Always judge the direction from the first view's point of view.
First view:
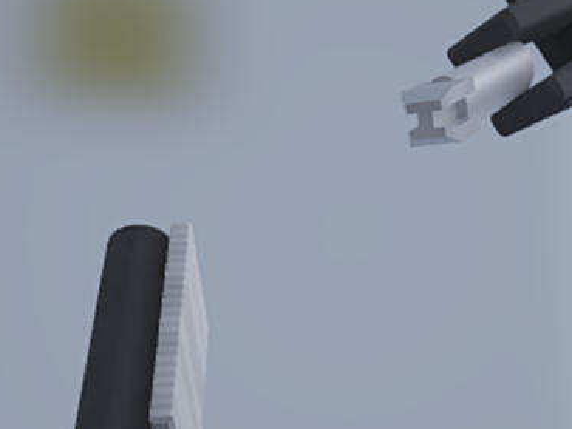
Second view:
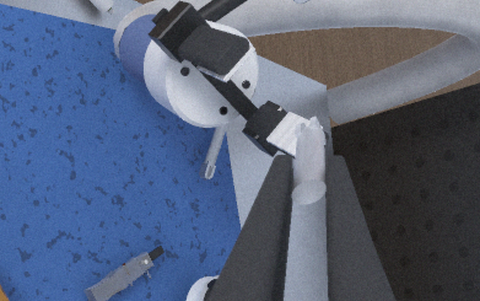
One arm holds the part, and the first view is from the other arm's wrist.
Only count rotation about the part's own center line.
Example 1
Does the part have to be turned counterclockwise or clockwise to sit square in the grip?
counterclockwise
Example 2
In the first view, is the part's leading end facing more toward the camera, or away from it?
toward
